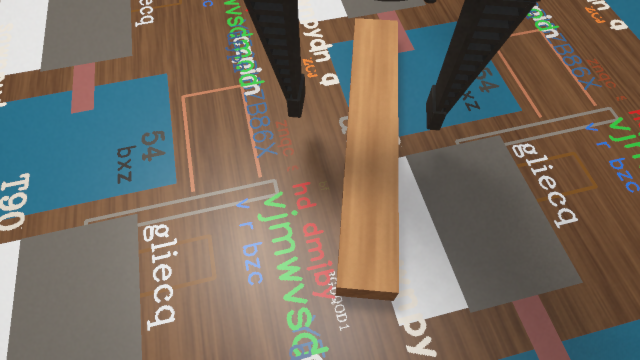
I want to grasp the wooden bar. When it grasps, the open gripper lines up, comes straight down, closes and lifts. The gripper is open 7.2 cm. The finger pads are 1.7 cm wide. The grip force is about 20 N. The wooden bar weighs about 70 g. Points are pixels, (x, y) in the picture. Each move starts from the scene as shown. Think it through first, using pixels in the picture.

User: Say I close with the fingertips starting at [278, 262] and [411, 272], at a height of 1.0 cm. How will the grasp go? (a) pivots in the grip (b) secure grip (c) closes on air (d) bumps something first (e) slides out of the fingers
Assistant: Way in: clear.
The fingers overlap it by 0.9 cm from their tips.
Width at the pads: 3.2 cm
Once gripped, the pads press on it head-on.
Weight: about 70 g
Center of mass: [371, 137], 8.8 cm horizontally from the middle of where it's gripped
The pads can hold that.
Answer: b

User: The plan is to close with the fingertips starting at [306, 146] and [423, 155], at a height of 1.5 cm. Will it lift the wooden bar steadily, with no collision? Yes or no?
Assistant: Way in: clear.
The fingers overlap it by 0.3 cm from their tips.
Width at the pads: 3.1 cm
Once gripped, the pads press on it head-on.
Weight: about 70 g
Center of mass: [371, 137], 1.5 cm horizontally from the middle of where it's gripped
The pads can hold that.
Answer: Yes
